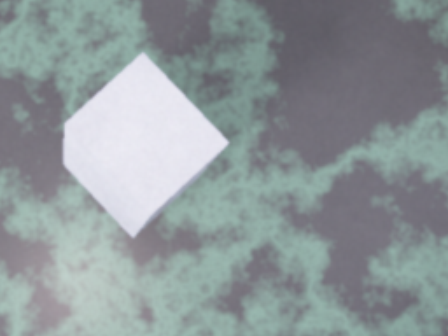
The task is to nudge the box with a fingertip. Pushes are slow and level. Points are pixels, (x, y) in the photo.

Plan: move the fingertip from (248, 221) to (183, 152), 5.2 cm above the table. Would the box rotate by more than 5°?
Yes.
